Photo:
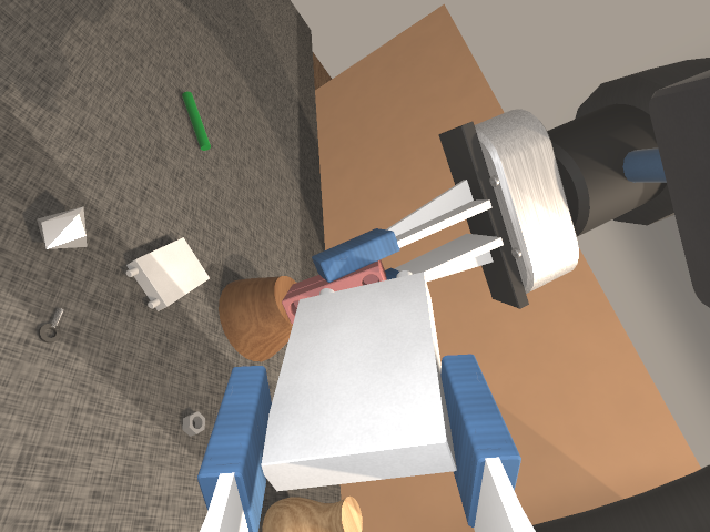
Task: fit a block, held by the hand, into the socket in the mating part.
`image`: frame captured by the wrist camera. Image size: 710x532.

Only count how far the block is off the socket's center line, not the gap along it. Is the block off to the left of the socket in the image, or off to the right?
It's off to the right.

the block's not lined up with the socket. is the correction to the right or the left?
to the left

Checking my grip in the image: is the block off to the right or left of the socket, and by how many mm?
Right, 12 mm

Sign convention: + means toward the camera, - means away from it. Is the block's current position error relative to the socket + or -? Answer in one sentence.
The error is +.

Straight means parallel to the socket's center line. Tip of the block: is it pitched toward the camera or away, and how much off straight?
Toward, 19°

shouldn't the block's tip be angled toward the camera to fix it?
no

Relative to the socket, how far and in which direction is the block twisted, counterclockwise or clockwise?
It's twisted 4° clockwise.

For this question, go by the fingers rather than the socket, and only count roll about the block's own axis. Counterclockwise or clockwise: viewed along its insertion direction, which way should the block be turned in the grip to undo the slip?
It should be turned clockwise in the grip.
